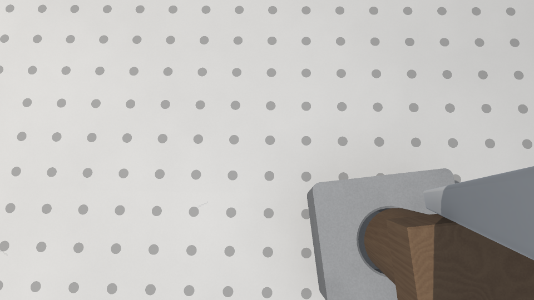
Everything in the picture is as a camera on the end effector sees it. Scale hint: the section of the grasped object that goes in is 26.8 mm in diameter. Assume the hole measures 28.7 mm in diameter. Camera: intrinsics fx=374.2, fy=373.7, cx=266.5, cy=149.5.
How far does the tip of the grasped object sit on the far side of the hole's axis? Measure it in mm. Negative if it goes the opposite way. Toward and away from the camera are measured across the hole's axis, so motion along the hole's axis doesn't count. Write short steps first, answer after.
Leading end at [397, 241], hole at [391, 241]
Gap along the axis ≈ 11.5 mm
Pushed straight in, it lands at [389, 240]
Its miss has a component of 2.8 px towards the camera
Scale that way ≈ 2.33 px/mm
Offset = 2.8 / 2.33 = 1.2 mm
So: -1.2
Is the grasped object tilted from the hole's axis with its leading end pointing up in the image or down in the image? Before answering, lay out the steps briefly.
Leading end at [397, 241]
50 mm back along its center line: [450, 270]
If it were straight, that would be at [455, 247]
The difference has a component of 23.9 px down in the image
At about 3.78 px/mm, that's 23.9 / 3.78 = 6.3 mm
Its back end leans asin(6.3 / 50) = 7° that way, so its leading end points up in the image
So: up
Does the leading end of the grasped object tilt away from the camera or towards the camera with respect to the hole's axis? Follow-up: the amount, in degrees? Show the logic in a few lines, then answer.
Leading end at [397, 241]
50 mm back along its center line: [450, 270]
If it were straight, that would be at [455, 247]
The difference has a component of 4.3 px towards the camera
At about 3.74 px/mm, that's 4.3 / 3.74 = 1.1 mm
Its back end leans asin(1.1 / 50) = 1° that way, so its leading end points away from the camera
So: 1° away
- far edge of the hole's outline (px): [425, 244]
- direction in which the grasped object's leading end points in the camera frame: [0.06, 0.08, 0.99]
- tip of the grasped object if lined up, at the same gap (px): [400, 242]
